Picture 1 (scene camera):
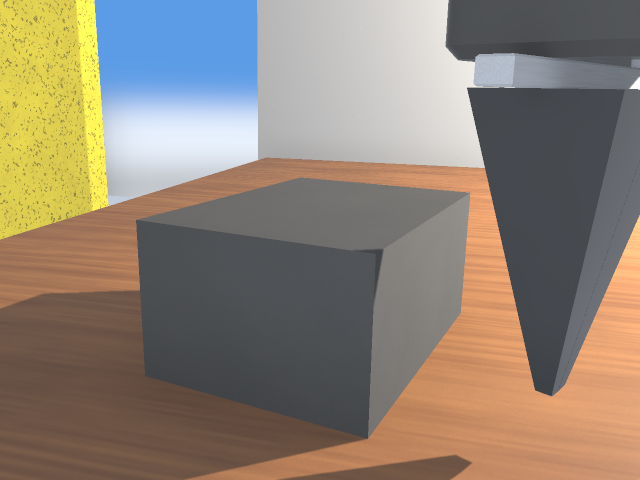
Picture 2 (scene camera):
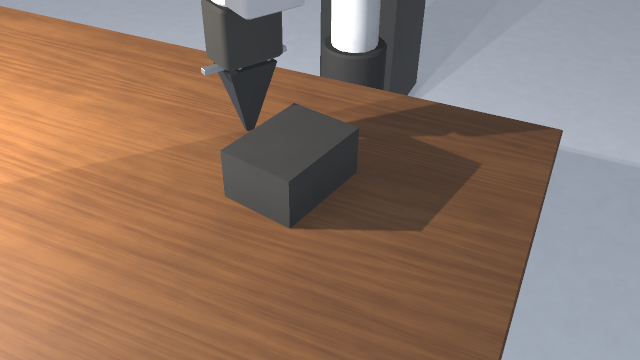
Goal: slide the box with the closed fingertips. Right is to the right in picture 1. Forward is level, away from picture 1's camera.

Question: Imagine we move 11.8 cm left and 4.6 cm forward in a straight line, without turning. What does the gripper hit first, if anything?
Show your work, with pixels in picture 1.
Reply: Path of the gripper's tip: (549, 391) to (168, 321)
Height above the table: 1.6 cm to 1.6 cm
After 3.3 cm, a finger hits the box at (384, 247).
Answer: The box
